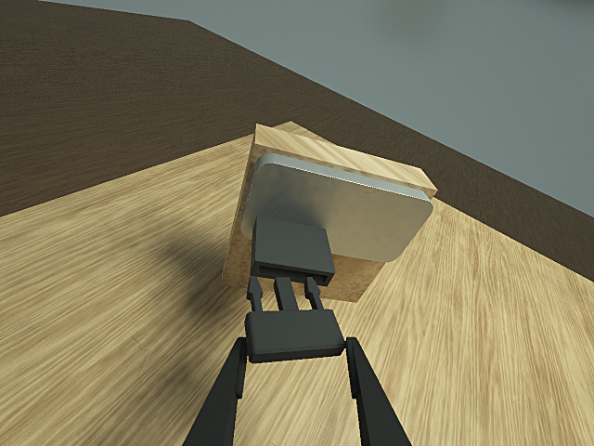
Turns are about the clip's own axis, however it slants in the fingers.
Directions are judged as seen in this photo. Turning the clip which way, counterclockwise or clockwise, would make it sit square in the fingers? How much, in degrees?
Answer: Counterclockwise, 16°

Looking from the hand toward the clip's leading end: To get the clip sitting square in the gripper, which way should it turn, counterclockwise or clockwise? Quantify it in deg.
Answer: Counterclockwise, 16°
